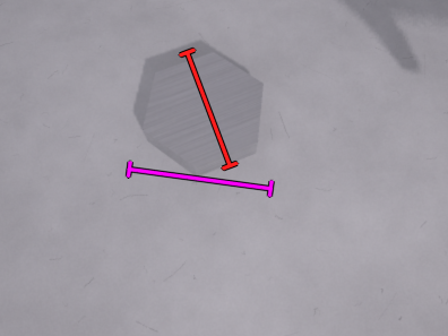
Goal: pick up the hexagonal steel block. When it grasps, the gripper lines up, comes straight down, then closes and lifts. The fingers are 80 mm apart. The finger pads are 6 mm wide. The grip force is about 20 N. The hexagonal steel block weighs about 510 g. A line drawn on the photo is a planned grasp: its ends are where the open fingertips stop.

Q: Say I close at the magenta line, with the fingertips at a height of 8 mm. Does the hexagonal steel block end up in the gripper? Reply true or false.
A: false
